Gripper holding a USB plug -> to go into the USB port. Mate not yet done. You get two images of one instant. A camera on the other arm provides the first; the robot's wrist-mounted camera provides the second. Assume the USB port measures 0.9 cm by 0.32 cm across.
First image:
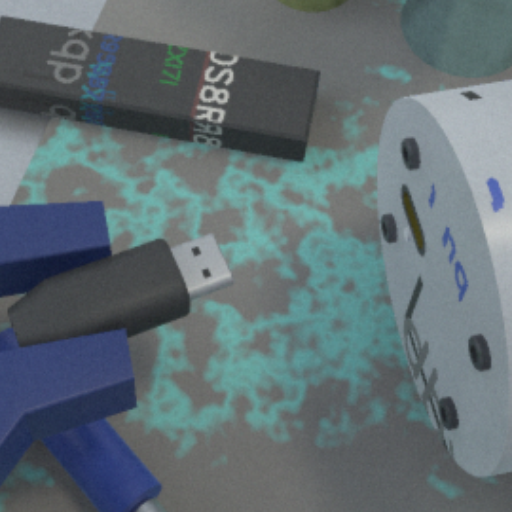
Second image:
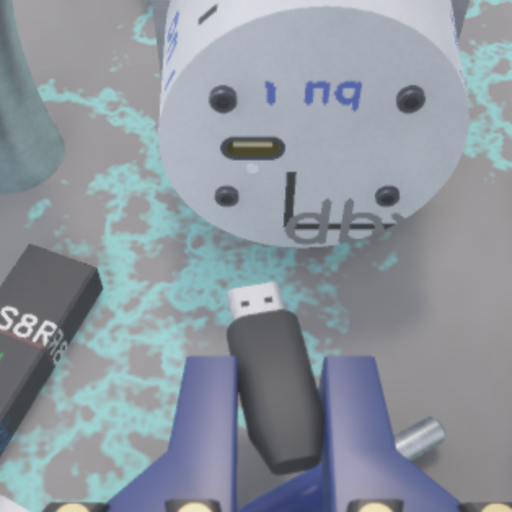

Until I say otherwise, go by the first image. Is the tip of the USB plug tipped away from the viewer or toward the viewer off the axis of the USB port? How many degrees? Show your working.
If it were straight, the USB plug would be seen about 84° from end-on
It's seen about 78° from end-on
Its back end leans 84 - 78 = 6° toward the viewer, so its tip points away from the viewer
=> 6° away

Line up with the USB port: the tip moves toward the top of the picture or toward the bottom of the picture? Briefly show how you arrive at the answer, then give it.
Tip at (223, 258), USB port at (413, 219)
Gap along the axis ≈ 27.3 mm
Pushed straight in, it lands at (410, 225)
Its miss has a component of 5.1 px toward the bottom of the picture
Scale that way ≈ 7.12 px/mm
Offset = 5.1 / 7.12 = 0.7 mm
=> up

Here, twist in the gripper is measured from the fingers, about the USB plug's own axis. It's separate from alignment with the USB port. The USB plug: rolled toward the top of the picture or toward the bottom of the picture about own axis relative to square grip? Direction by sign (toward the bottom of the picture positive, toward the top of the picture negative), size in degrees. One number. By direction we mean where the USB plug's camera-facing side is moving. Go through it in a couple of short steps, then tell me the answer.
Across its tip, its midline runs from (211, 234) to (234, 282)
Square in the fingers, that would run from (211, 234) to (234, 282)
So it's rolled about 0°
=> 0

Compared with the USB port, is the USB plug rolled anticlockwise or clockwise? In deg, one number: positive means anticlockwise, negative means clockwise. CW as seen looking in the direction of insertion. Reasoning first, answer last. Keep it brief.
Across its tip, its midline runs from (211, 234) to (234, 282)
Matched to the USB port, that would run from (211, 234) to (234, 282)
So it's rolled about 0°
=> 0

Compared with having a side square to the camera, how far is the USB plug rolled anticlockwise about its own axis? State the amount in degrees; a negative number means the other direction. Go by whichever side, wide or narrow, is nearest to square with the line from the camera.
24

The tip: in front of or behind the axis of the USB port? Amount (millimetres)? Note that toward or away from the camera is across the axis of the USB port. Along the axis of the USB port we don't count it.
1.7 mm behind

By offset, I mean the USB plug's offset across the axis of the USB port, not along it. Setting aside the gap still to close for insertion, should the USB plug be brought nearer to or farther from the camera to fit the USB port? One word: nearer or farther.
nearer

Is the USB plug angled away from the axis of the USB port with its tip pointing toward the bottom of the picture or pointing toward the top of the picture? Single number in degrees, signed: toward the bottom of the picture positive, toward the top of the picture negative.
-10
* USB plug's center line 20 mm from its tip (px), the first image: (88, 308)
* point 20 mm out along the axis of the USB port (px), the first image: (274, 243)
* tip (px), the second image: (252, 289)
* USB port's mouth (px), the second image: (252, 148)
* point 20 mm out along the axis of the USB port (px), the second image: (253, 243)
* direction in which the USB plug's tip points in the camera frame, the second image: [-0.20, -0.89, 0.42]
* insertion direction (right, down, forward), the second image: [0.00, -0.91, 0.42]
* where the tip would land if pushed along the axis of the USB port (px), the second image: (252, 156)
